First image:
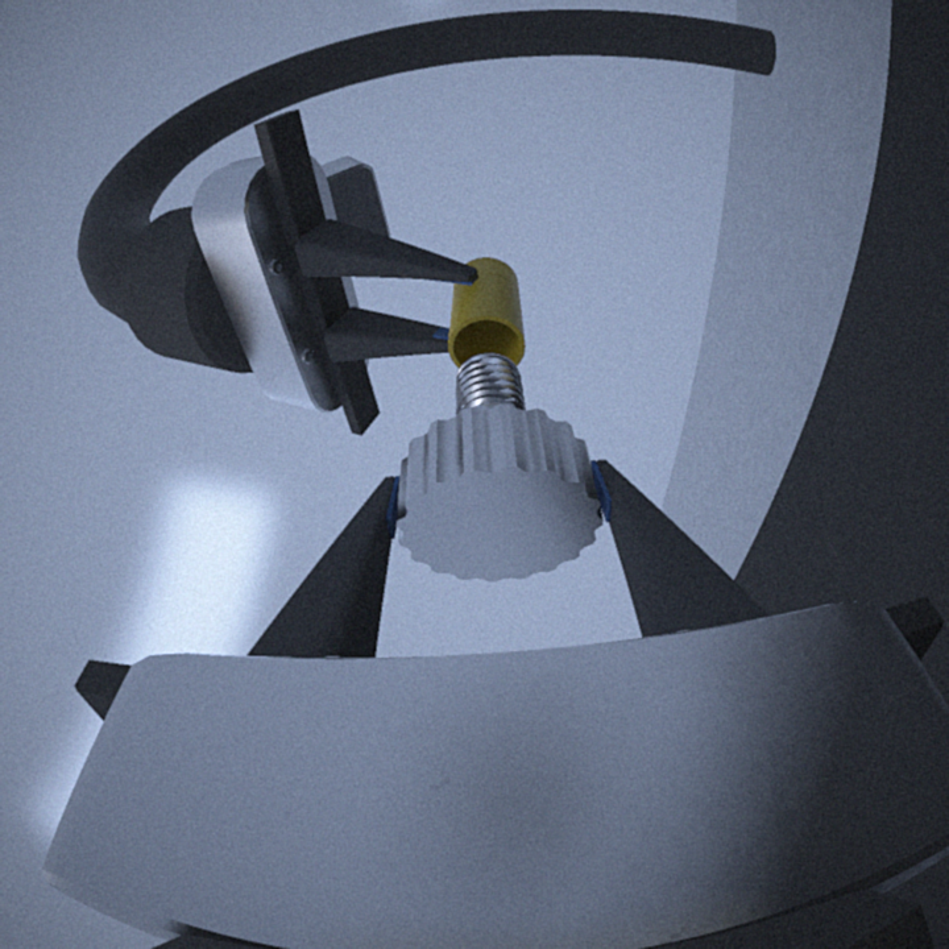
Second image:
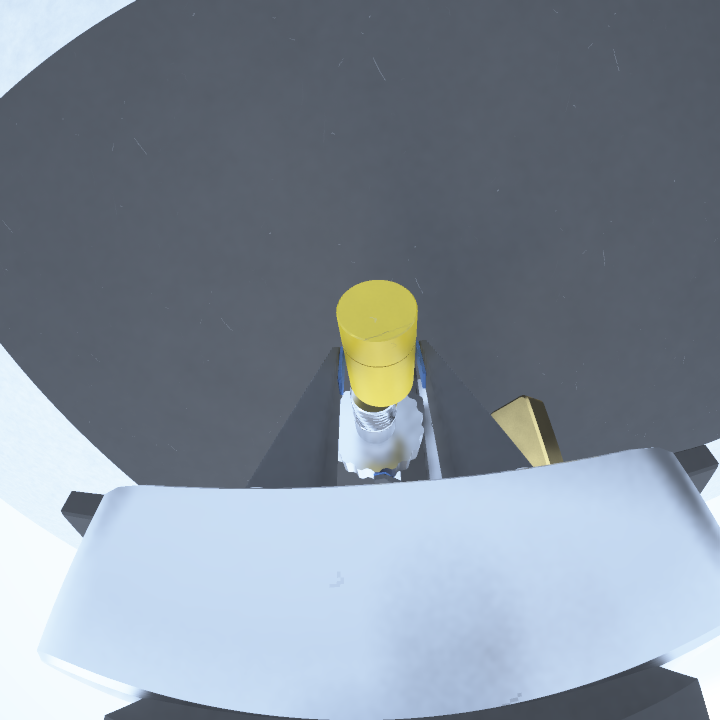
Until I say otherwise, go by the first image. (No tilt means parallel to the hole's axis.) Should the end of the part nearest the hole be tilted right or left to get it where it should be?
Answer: right
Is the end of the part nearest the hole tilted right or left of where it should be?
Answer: left
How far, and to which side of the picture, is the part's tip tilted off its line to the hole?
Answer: 3° to the left
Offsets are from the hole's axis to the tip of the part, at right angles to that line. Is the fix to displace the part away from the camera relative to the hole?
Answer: No
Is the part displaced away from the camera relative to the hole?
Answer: Yes
